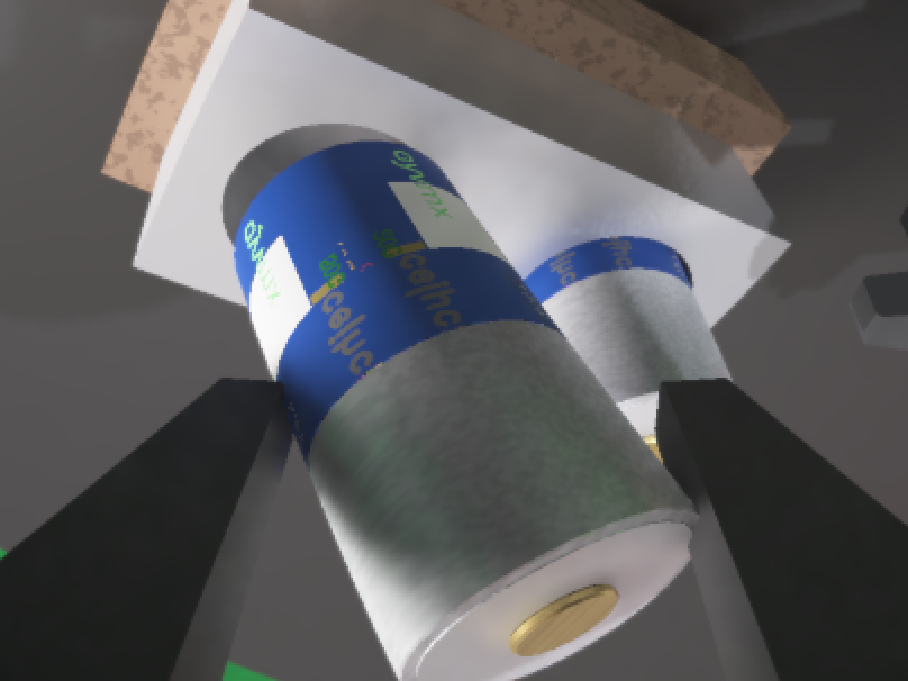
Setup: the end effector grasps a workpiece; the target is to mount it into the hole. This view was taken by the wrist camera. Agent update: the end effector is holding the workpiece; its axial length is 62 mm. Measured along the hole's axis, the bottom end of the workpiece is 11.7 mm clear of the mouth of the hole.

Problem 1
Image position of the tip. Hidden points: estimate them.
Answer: [347, 238]
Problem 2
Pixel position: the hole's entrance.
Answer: [334, 217]
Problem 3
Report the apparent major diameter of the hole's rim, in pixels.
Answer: 224
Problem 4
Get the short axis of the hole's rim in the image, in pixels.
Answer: 171
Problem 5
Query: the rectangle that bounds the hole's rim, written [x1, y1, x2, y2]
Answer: [221, 123, 445, 295]
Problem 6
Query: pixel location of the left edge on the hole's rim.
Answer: [222, 215]
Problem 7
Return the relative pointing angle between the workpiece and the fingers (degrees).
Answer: 31.2
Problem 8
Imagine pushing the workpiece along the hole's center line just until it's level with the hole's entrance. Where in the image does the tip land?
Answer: [347, 187]
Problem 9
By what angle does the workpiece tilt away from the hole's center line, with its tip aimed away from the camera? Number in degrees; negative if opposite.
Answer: 2.4
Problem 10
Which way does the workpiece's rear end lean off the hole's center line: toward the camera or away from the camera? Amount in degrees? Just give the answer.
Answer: 2.4° toward
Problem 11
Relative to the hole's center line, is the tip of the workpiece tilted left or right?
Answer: left
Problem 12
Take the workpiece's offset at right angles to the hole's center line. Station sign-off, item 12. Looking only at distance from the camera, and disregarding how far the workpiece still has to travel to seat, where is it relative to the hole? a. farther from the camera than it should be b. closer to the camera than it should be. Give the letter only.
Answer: b
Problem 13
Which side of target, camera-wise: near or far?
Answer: Near.
